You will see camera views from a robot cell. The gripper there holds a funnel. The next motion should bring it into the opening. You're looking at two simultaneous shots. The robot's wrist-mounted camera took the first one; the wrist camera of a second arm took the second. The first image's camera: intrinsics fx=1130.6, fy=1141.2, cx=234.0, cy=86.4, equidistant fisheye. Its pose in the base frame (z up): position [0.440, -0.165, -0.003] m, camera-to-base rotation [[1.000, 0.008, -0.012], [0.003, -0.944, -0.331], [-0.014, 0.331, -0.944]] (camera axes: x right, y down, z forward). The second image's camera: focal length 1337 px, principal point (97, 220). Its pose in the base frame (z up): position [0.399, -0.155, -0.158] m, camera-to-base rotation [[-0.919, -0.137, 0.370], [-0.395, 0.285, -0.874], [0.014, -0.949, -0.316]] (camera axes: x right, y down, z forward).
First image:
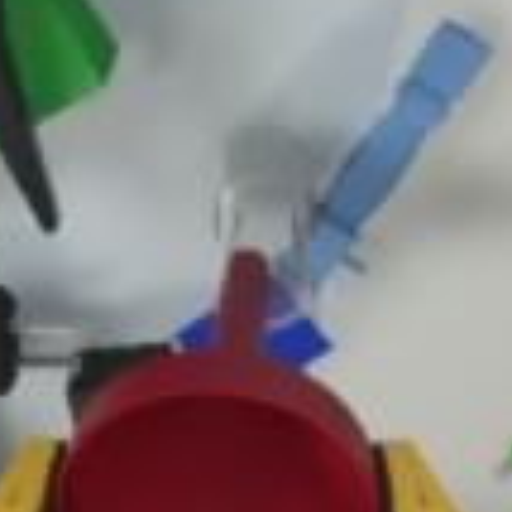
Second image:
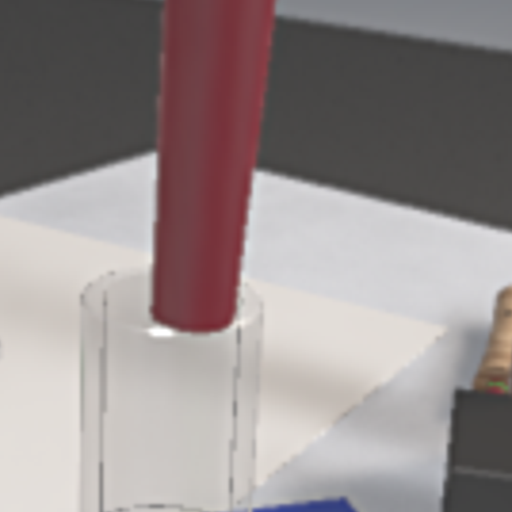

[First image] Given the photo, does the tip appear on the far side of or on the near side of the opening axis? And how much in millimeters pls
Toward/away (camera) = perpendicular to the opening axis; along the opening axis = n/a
near side, 6 mm
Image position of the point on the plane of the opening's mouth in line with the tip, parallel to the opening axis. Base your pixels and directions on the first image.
(246, 266)
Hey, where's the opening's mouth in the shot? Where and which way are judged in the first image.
(267, 290)
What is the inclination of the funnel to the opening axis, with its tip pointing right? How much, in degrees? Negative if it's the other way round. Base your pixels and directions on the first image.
3
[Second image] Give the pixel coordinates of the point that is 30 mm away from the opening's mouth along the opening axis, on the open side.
(181, 22)
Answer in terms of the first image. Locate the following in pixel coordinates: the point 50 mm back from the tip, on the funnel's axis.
(230, 402)
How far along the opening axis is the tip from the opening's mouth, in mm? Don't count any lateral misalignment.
1 mm
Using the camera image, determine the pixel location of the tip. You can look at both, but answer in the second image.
(192, 315)
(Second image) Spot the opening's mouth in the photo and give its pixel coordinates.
(172, 295)
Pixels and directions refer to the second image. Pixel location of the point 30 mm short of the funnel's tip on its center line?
(217, 32)
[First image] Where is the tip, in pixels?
(246, 267)
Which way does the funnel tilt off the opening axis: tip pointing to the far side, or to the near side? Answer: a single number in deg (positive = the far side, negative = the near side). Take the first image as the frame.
1
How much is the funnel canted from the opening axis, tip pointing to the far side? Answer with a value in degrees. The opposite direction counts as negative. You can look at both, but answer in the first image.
1
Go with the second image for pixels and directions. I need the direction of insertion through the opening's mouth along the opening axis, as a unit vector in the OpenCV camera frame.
[-0.01, 0.95, 0.32]
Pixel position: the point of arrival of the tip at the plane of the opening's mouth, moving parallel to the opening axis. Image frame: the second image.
(192, 320)
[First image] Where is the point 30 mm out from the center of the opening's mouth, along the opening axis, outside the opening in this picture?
(269, 369)
